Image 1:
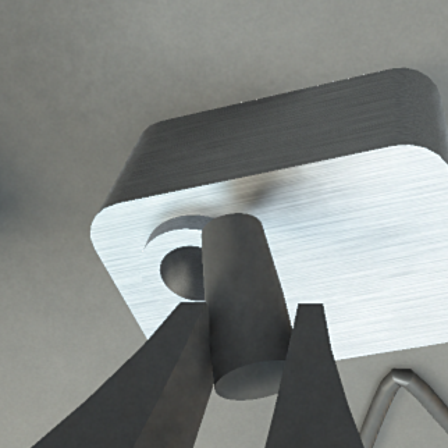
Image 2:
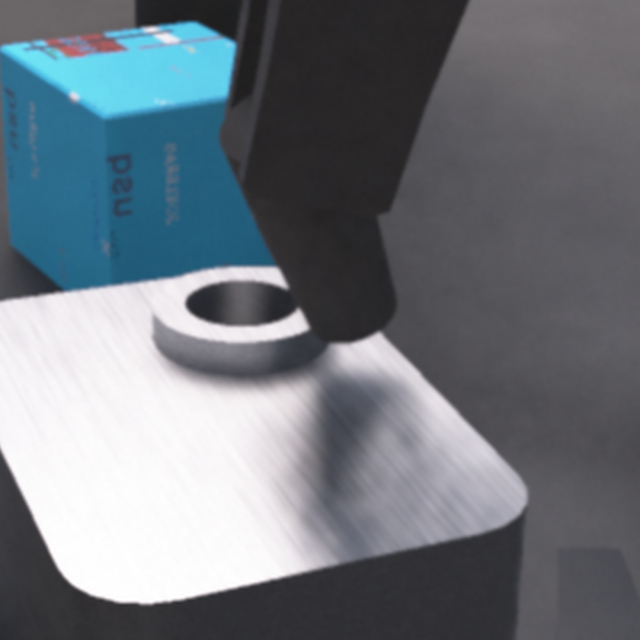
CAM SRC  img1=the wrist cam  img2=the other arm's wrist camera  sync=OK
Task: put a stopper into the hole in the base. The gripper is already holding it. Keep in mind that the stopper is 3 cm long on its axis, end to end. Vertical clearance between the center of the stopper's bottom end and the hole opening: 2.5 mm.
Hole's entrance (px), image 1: (196, 274)
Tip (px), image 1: (232, 231)
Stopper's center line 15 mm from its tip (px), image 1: (245, 302)
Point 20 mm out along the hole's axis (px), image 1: (171, 349)
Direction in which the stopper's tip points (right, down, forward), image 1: [-0.24, -0.79, 0.56]
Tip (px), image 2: (352, 310)
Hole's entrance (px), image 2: (242, 302)
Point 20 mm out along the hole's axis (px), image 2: (242, 150)
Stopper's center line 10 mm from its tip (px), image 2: (330, 251)
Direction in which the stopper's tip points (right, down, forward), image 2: [0.20, 0.70, 0.69]
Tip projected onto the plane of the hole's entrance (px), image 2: (351, 329)
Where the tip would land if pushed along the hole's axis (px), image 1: (234, 223)

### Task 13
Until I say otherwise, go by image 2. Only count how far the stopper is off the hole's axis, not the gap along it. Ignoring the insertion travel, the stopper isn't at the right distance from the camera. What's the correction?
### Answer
Move it farther from the camera.

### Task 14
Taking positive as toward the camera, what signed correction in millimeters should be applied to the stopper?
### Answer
-7 mm

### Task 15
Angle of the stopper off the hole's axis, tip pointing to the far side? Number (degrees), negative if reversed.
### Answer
19

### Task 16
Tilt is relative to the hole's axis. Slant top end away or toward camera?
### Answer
away

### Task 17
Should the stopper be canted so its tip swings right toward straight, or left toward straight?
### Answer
Left

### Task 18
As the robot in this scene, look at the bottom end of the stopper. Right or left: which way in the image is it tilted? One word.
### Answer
right

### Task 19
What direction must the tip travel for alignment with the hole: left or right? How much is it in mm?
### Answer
Left, 13 mm

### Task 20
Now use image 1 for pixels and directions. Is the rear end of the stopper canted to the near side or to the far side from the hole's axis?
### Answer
Far side

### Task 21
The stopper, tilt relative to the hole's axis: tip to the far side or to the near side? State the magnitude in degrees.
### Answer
Near side, 13°

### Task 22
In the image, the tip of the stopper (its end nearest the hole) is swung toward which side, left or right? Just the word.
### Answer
left

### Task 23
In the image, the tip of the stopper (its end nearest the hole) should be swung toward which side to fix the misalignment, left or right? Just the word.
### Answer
right

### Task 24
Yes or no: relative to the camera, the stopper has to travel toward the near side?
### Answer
No
